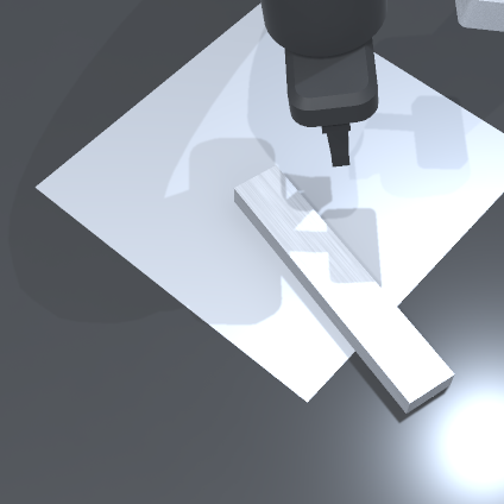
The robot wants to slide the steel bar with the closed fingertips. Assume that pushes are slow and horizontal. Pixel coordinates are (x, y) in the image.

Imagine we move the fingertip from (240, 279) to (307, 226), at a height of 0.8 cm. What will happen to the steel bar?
It slides, and turns clockwise by about 20° (seen from above).
